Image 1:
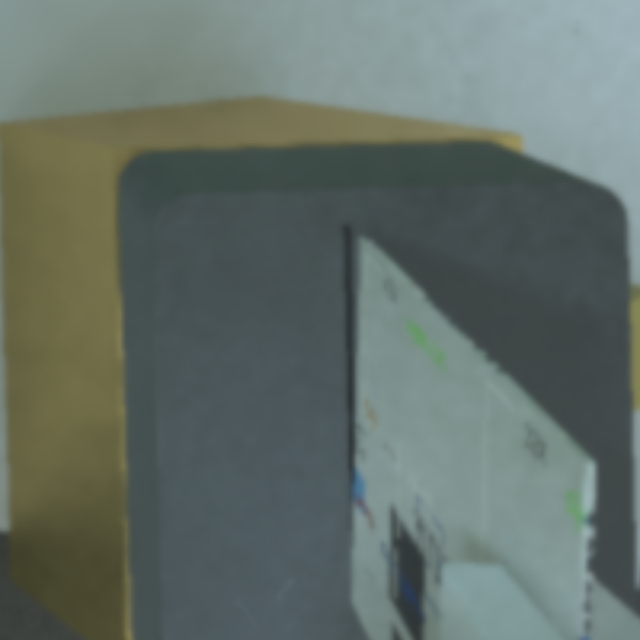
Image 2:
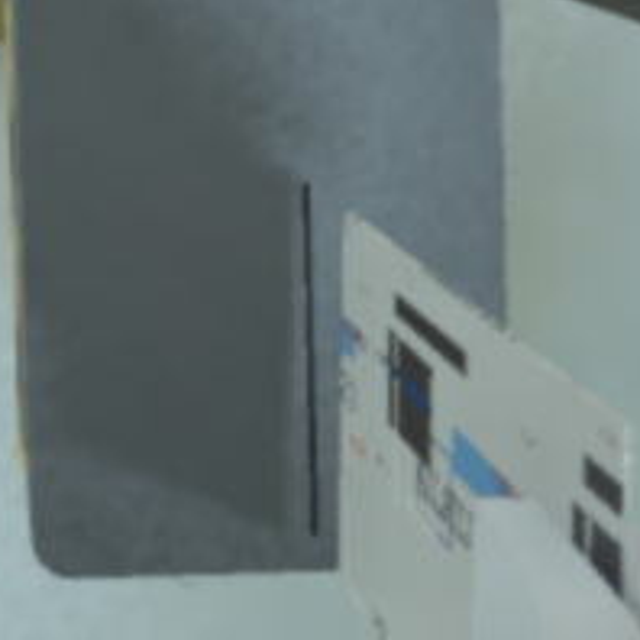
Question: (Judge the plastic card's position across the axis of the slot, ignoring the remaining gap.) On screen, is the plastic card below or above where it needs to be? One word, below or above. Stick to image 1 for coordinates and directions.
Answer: above
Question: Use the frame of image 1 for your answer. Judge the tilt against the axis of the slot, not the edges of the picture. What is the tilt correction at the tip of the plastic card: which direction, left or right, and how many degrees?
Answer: Left, 2.7°
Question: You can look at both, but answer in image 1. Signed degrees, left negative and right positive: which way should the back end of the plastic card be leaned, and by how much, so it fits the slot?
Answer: +2.7°
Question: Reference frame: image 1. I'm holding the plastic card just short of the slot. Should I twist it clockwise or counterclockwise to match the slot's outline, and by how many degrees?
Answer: Counterclockwise, 2.6 degrees.
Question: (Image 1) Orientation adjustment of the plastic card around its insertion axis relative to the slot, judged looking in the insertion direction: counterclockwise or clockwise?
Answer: counterclockwise
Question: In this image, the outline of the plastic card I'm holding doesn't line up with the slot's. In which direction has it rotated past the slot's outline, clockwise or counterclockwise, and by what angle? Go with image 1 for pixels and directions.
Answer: Clockwise, 2.6°.
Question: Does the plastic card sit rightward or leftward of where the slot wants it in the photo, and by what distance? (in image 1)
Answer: Leftward, 2.2 mm
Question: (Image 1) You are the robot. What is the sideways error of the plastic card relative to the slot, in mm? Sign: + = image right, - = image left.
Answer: -2.2 mm
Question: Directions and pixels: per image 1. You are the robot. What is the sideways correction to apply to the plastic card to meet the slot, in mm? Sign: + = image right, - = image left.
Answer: +2.2 mm
